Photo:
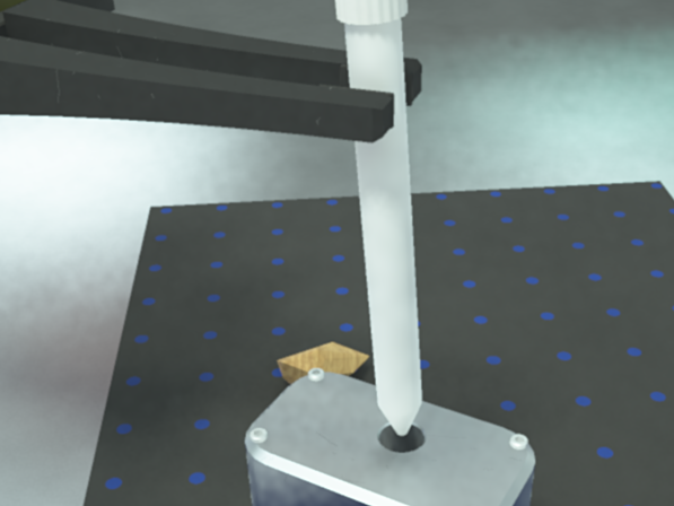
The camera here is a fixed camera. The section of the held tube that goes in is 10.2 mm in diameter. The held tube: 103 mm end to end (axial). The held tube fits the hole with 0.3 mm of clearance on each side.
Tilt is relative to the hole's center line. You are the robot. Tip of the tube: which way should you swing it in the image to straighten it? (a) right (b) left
b
